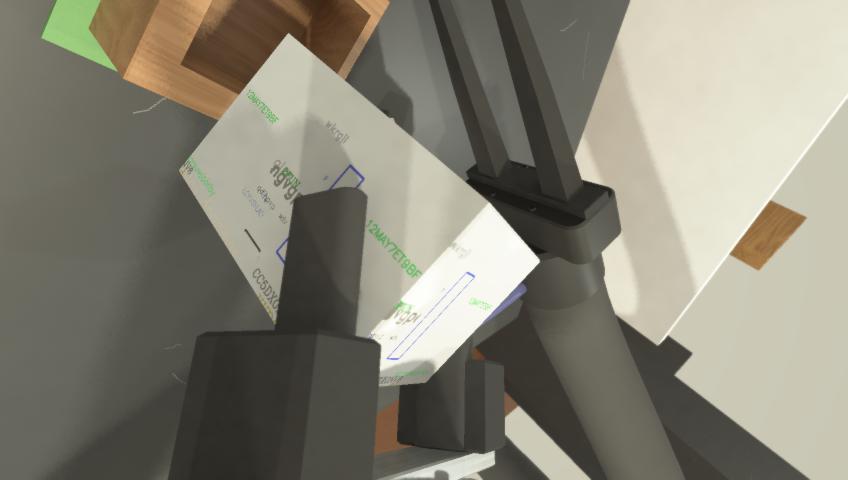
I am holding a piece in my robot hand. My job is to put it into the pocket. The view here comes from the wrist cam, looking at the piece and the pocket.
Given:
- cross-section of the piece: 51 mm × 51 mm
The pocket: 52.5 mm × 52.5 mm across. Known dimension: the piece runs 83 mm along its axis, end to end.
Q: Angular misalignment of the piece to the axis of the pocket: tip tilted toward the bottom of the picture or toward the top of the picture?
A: Up
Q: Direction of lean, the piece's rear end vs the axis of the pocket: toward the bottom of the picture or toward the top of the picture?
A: Down
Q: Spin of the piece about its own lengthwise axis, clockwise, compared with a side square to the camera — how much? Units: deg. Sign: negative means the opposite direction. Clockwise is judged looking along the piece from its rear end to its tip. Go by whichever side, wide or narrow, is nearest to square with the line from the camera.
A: -12
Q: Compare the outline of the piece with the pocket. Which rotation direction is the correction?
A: Counterclockwise
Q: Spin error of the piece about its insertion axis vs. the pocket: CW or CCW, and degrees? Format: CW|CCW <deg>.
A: CW 8
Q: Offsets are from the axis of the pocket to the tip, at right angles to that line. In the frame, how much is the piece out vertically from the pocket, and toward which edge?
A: 21.4 mm, toward the bottom edge
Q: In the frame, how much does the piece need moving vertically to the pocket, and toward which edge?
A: 21.4 mm, toward the top edge
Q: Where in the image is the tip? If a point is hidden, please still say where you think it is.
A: [292, 142]
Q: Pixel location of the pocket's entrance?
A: [285, 37]
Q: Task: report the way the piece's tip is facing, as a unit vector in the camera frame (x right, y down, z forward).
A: [-0.62, -0.62, 0.48]
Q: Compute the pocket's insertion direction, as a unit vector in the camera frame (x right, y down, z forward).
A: [-0.62, -0.55, 0.55]
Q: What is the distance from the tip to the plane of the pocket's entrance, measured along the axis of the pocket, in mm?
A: 31.0
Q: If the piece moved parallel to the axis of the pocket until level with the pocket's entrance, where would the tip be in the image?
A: [255, 107]
